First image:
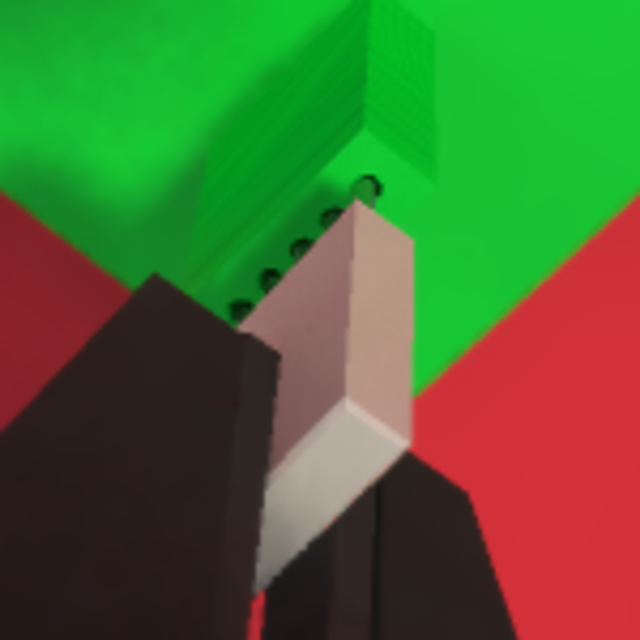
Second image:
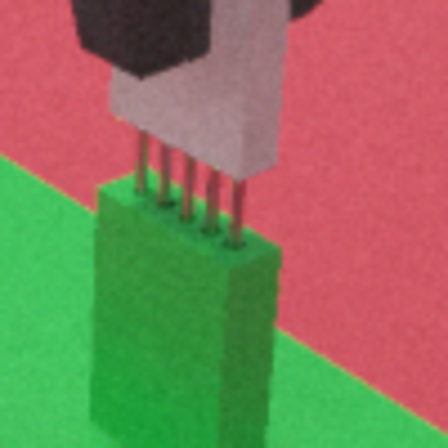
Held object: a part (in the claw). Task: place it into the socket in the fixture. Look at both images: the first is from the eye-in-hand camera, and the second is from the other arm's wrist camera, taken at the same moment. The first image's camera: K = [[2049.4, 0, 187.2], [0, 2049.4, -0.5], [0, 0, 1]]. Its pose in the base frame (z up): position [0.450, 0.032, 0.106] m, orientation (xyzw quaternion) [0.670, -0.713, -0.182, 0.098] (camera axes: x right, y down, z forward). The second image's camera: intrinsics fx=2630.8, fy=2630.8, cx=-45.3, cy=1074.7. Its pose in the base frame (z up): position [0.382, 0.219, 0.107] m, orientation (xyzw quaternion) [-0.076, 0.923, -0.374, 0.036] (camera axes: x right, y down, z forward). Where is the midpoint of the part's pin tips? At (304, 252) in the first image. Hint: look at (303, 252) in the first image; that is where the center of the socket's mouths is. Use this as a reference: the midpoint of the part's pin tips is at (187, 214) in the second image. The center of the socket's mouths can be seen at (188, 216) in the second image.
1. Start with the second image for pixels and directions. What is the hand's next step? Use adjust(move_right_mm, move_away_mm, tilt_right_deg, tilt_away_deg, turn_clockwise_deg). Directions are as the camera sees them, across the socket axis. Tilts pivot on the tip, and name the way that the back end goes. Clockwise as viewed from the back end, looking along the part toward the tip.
adjust(0.1, -0.1, 0, 0, 3)
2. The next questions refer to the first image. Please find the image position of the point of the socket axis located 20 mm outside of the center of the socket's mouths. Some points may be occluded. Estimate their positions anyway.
(279, 483)
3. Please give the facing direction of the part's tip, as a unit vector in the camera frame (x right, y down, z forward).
[0.10, -0.39, 0.91]
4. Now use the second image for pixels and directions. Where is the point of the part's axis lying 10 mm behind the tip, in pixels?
(195, 81)
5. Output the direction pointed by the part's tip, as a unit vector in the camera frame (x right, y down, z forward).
[0.01, 0.70, 0.72]
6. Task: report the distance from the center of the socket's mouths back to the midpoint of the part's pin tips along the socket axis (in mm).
0
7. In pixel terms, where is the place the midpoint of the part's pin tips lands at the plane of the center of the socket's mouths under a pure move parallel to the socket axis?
(187, 216)
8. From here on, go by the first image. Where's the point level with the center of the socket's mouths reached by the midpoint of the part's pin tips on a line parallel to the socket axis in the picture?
(304, 251)
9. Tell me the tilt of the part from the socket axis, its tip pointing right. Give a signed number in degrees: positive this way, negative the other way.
0.0
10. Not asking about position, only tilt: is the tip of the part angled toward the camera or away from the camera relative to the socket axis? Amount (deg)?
0.0°
